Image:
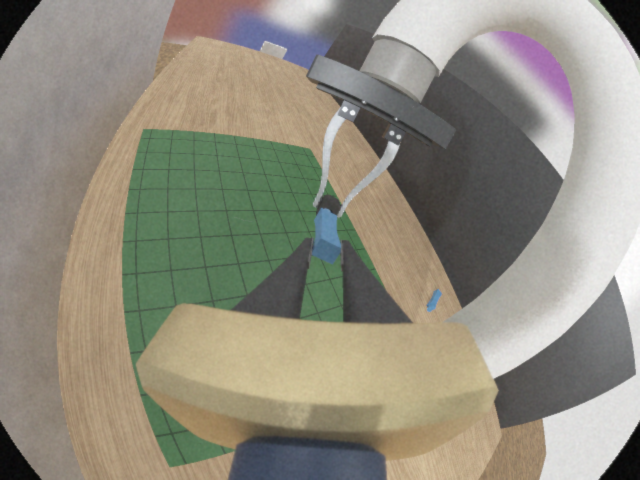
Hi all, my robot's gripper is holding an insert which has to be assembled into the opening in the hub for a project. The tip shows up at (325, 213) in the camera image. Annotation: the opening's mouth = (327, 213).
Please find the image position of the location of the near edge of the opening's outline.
(327, 208)
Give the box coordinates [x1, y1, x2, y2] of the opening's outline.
[321, 208, 332, 219]
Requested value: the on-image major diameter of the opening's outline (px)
11
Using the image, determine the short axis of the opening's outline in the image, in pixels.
11
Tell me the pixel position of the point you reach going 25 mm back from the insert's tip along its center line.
(325, 223)
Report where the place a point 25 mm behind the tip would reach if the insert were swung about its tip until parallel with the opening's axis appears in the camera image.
(325, 223)
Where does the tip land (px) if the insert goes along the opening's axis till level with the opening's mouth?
(325, 205)
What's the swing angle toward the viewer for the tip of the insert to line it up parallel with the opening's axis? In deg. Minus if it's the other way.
0.0
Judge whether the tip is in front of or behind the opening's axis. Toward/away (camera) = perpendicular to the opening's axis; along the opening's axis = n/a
in front
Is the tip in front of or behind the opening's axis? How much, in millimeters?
9 mm in front
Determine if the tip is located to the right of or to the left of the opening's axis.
left
